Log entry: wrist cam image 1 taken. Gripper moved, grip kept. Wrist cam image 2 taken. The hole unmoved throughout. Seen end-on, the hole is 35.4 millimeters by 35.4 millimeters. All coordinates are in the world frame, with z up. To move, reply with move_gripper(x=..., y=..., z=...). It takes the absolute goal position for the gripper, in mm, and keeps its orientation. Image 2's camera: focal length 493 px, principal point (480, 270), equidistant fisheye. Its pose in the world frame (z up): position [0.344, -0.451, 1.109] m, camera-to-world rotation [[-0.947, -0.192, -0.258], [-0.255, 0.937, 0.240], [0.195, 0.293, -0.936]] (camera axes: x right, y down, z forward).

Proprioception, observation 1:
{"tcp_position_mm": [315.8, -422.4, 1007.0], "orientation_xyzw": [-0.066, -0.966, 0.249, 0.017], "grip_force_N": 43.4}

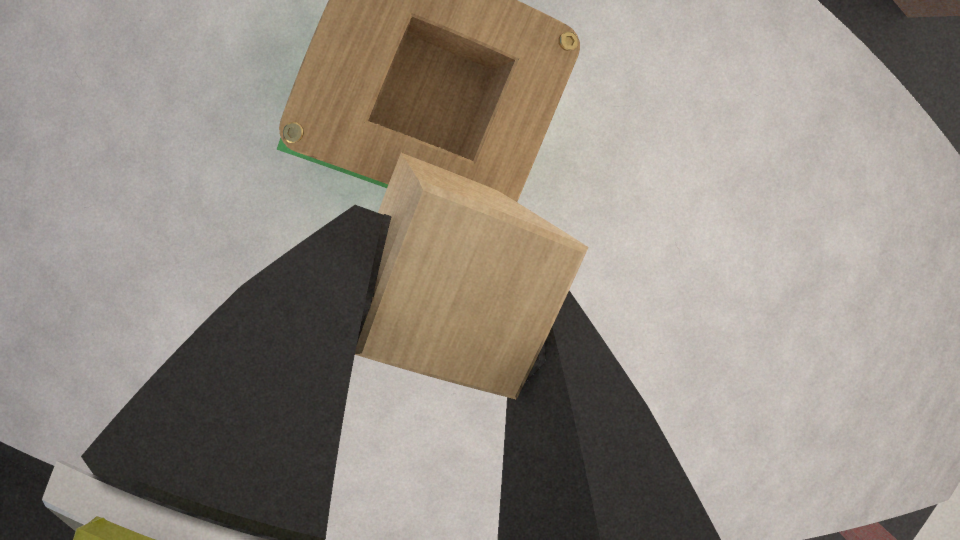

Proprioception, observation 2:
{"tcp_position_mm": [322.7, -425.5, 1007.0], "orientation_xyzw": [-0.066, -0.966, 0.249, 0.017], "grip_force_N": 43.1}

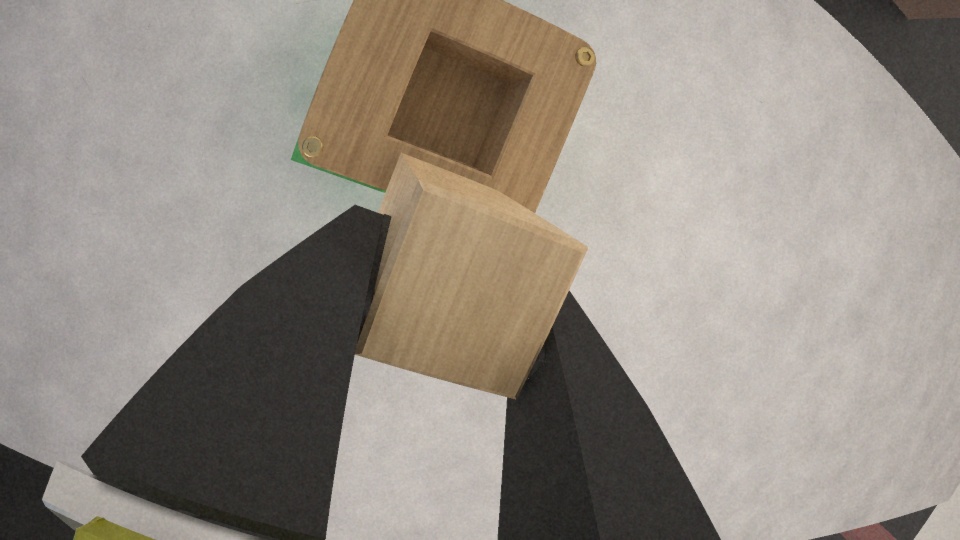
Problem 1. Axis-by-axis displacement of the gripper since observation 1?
[6.9, -3.1, 0.0]

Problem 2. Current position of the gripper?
[322.7, -425.5, 1007.0]
